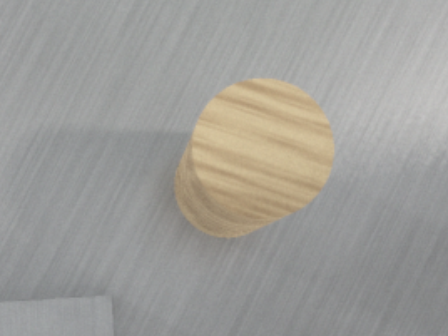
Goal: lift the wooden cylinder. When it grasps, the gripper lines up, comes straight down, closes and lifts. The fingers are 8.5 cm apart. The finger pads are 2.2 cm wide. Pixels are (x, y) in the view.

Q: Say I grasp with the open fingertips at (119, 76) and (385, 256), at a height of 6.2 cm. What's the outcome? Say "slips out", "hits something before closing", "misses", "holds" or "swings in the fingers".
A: holds
